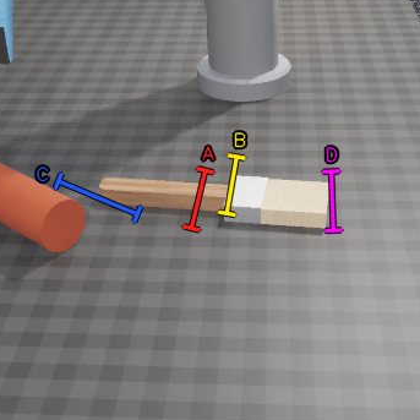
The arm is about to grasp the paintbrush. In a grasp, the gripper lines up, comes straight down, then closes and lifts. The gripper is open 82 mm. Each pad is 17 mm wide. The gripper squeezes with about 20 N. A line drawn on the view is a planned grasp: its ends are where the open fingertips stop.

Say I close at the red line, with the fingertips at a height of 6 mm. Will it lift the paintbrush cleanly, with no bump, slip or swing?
Yes.
